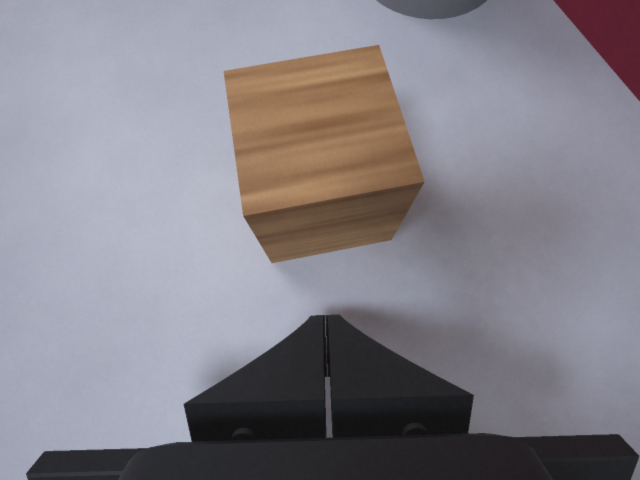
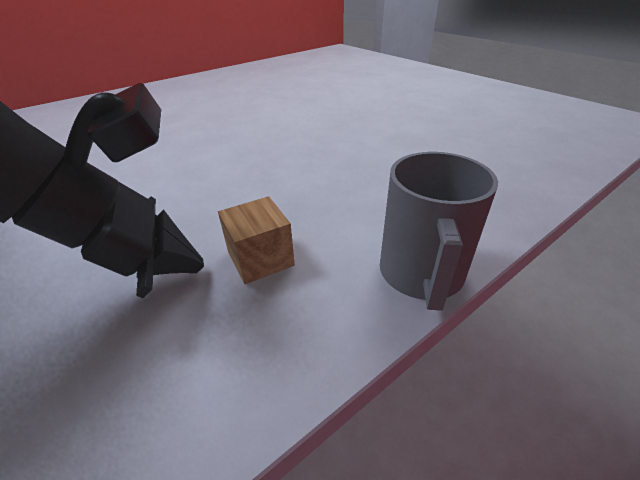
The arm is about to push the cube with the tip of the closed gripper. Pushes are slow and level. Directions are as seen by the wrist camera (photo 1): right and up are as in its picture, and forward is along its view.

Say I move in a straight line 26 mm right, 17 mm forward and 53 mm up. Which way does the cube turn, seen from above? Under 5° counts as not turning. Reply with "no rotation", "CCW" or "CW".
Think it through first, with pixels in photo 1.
The push goes from [325, 326] to [385, 191].
In photo 1, it goes mostly up.
The center of mass is at [319, 167]. Projected to the push's height, it's at [319, 188].
The push's line passes right of the center of mass.
Pushing up, right of the center of mass, turns it counterclockwise.
Answer: CCW
